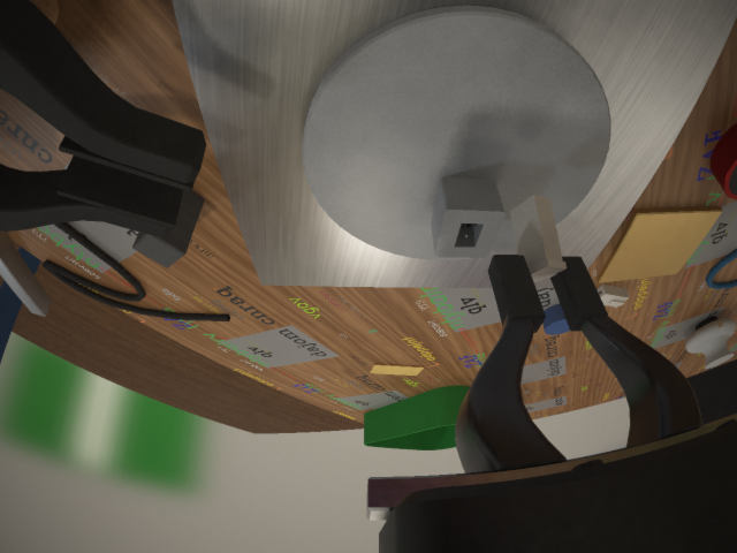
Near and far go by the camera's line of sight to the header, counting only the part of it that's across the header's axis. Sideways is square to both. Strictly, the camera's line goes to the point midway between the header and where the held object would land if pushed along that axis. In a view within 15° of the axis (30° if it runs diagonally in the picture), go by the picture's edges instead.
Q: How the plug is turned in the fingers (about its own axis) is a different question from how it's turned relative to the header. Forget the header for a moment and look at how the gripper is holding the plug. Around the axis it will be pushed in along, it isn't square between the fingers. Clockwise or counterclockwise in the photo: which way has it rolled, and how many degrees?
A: clockwise, 18 degrees
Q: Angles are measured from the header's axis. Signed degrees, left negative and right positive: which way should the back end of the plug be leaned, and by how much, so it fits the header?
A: +6°
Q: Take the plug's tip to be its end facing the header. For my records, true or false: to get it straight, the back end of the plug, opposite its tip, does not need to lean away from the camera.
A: True
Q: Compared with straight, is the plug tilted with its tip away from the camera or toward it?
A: It's tilted with its tip toward the camera.
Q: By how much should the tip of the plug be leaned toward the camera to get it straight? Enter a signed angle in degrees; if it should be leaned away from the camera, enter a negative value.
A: -14°
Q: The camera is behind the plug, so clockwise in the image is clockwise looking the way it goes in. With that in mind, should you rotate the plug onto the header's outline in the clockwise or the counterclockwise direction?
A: Rotate it in the counterclockwise direction.
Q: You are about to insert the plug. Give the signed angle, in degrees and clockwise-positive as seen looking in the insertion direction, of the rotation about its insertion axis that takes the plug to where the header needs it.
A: -18°
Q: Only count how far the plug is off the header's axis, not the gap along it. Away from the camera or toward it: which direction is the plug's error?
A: Toward the camera.
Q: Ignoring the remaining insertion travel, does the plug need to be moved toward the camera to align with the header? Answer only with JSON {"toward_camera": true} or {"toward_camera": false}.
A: {"toward_camera": false}
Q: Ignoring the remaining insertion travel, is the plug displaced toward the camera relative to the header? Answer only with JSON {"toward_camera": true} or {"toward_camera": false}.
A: {"toward_camera": true}
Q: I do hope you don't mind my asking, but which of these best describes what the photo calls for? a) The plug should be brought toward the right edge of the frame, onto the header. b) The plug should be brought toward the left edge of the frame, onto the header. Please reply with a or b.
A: b
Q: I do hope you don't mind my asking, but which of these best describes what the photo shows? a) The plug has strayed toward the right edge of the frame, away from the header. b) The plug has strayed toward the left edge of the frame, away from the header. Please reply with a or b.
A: a
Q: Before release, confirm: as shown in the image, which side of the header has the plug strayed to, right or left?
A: Right
